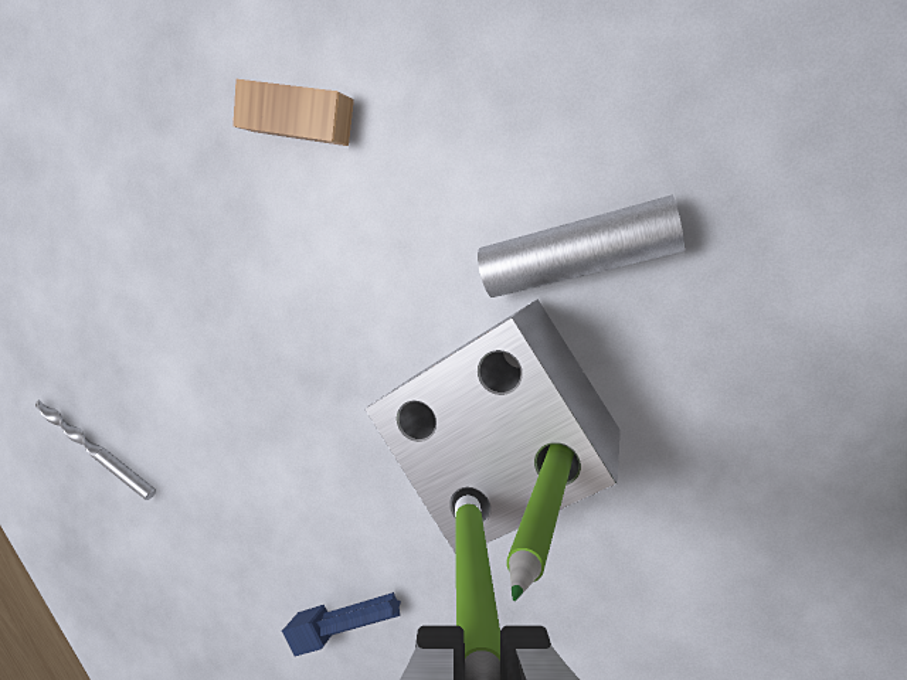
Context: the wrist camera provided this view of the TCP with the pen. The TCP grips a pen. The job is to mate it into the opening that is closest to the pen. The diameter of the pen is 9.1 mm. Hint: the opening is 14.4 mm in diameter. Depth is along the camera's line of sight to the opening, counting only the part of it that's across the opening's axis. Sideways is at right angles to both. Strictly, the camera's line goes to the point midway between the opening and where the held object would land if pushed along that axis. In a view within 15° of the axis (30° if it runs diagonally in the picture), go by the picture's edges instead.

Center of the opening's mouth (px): (470, 507)
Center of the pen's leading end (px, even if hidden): (467, 507)
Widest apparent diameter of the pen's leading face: 20 px
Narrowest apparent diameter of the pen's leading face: 19 px
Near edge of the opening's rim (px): (479, 492)
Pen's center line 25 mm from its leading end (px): (469, 531)
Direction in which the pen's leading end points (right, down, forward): [0.00, 0.00, 1.00]
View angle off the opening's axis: 31.5°
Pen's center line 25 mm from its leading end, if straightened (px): (446, 543)
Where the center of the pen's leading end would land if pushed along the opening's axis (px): (469, 503)
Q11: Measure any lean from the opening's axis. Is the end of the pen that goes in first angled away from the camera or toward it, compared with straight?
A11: away
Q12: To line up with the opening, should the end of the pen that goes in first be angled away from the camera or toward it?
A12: toward
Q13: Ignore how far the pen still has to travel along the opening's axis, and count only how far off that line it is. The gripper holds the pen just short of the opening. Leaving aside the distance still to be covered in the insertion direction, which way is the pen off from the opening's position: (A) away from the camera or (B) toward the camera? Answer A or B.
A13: B
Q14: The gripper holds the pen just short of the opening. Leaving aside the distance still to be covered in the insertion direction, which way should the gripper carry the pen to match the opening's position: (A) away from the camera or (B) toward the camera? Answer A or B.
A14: A
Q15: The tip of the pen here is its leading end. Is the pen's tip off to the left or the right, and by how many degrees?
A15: The left, 10.1°
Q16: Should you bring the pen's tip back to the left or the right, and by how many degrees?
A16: The right, 10.1°
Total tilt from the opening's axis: 20.5°
